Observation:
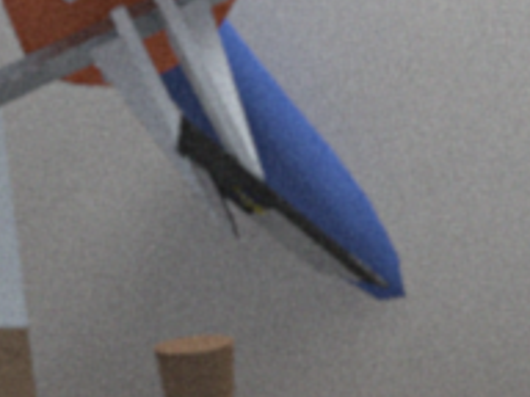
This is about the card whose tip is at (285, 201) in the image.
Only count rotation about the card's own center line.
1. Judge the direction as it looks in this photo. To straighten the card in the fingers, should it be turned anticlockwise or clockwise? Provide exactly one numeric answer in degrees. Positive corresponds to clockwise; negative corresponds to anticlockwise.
25
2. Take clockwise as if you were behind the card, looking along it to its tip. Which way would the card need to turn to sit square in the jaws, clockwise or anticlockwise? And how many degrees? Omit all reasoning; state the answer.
25 degrees anticlockwise
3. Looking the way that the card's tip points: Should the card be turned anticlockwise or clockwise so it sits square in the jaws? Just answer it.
Anticlockwise
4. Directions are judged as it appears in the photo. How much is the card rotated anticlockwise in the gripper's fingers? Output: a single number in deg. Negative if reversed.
25
